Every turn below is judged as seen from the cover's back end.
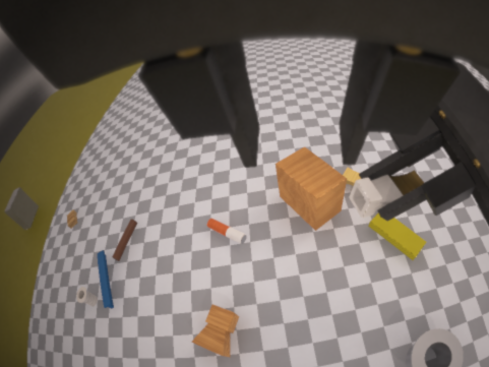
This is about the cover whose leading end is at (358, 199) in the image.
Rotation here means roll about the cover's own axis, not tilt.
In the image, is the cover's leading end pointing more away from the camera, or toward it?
Toward
